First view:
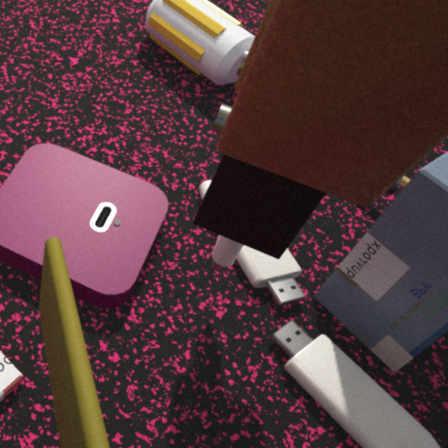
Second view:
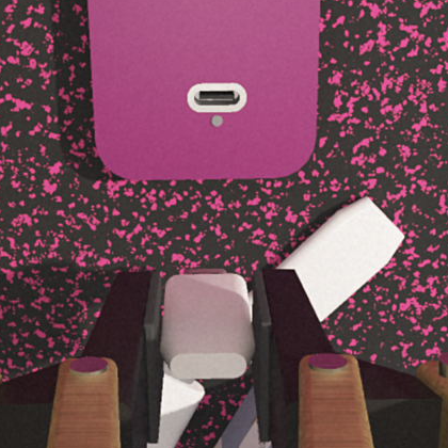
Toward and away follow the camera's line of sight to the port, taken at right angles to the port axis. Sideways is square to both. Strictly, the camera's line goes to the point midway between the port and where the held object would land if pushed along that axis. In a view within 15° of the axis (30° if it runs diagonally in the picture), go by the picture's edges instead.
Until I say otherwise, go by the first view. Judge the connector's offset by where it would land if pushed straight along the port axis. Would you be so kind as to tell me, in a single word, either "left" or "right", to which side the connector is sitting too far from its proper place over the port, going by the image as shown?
right
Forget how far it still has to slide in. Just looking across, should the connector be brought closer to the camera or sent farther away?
farther away
